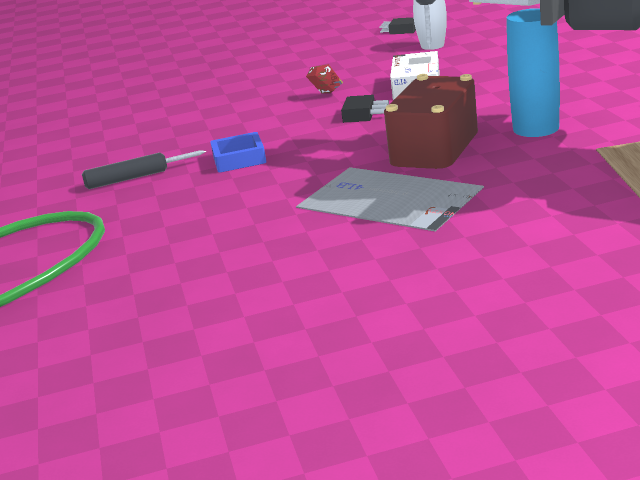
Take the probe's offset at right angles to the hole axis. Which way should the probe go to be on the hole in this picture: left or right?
right
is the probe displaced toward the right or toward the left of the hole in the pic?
toward the left
